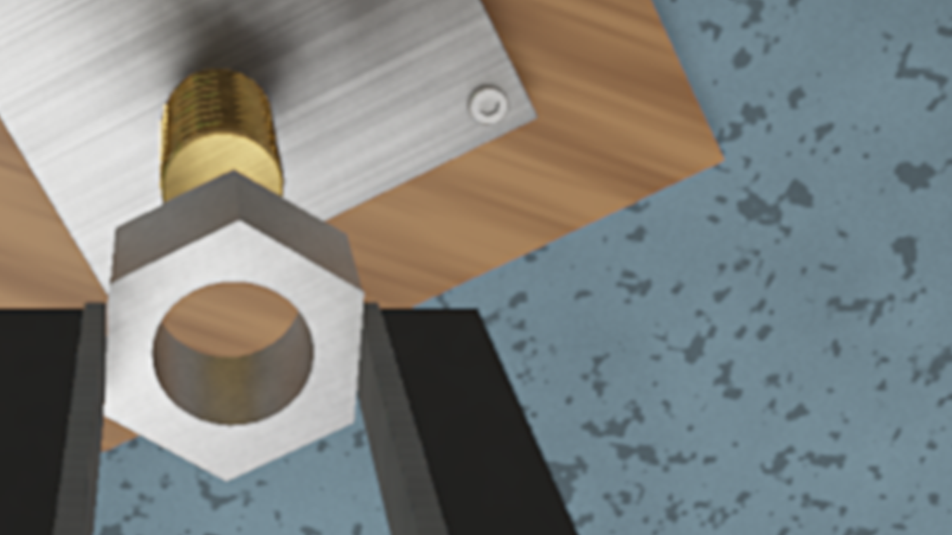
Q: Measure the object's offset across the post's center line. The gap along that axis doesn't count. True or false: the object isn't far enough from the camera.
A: False
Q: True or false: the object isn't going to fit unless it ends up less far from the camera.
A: True
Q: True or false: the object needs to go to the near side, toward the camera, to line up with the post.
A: True
